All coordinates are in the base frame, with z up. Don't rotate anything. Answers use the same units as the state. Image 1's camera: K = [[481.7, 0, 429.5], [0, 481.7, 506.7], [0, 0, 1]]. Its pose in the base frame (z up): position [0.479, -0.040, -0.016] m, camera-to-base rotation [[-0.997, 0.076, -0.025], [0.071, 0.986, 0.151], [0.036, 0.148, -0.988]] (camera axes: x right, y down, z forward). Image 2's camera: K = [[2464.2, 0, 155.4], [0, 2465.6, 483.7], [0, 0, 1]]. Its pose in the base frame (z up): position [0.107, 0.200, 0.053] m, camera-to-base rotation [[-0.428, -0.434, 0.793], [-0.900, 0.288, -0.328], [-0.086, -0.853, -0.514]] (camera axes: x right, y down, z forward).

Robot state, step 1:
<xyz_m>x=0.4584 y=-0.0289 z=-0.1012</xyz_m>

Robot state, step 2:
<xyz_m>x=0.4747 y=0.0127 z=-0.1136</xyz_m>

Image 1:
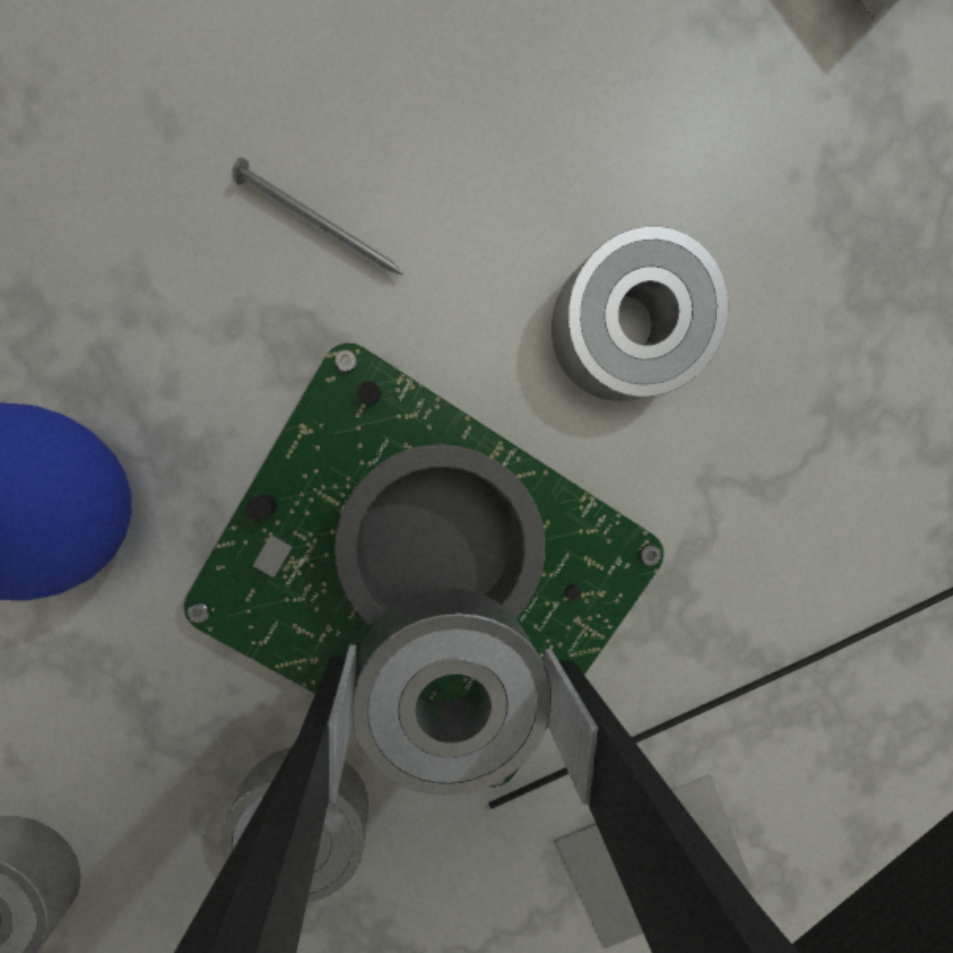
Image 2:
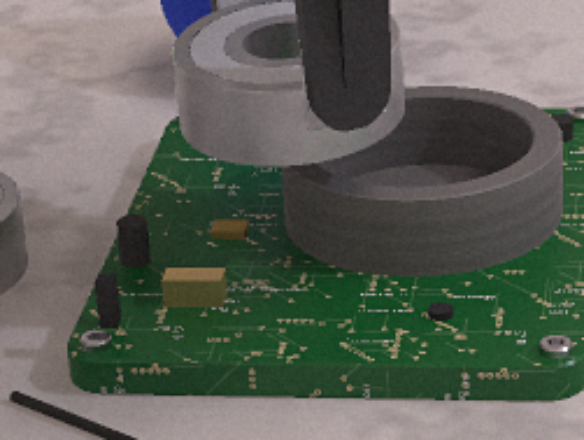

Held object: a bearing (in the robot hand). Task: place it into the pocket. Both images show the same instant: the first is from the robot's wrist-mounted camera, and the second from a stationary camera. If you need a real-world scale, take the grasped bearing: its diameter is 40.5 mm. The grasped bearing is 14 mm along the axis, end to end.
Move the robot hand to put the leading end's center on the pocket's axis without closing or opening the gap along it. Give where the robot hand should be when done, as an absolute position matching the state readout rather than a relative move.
x=0.4734 y=-0.0127 z=-0.1136
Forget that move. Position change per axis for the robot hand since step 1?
x=0.0163 y=0.0416 z=-0.0124
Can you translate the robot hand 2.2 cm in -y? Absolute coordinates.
x=0.4747 y=-0.0093 z=-0.1136
